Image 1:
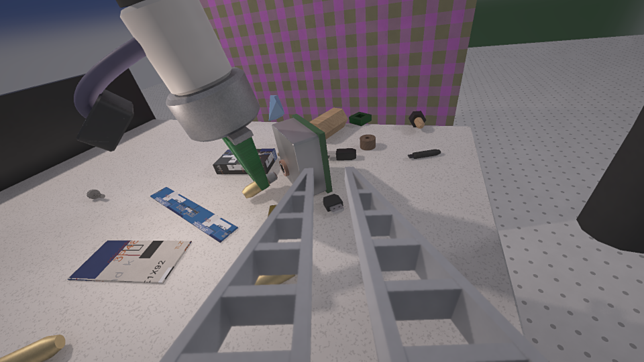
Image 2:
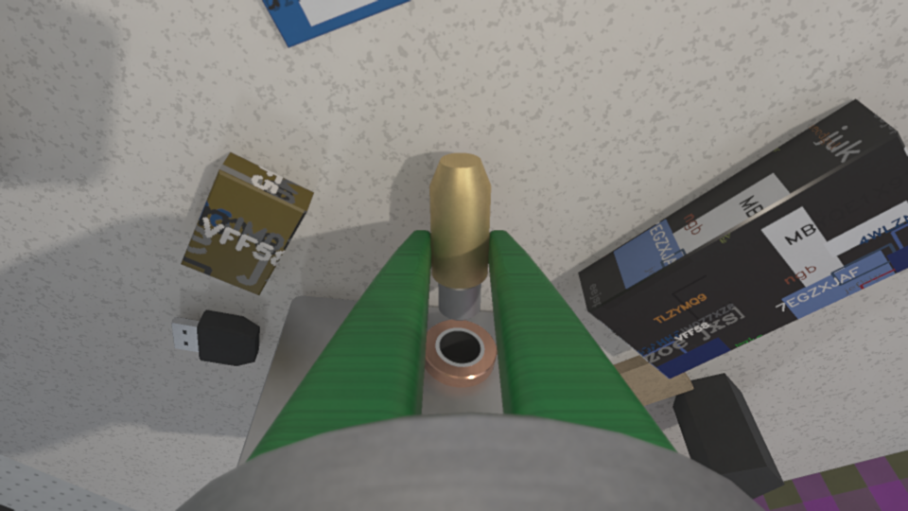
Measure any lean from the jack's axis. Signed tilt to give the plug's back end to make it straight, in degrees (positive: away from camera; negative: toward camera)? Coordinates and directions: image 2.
-8°
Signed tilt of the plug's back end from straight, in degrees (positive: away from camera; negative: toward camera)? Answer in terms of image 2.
+8°
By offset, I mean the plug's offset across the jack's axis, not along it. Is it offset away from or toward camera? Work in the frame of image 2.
Away
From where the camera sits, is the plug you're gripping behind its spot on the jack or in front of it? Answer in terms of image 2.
Behind
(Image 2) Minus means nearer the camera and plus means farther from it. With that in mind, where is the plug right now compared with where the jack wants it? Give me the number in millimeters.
+4 mm
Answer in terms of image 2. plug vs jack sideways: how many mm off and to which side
2 mm, left
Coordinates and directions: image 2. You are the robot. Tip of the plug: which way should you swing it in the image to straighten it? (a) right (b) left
b
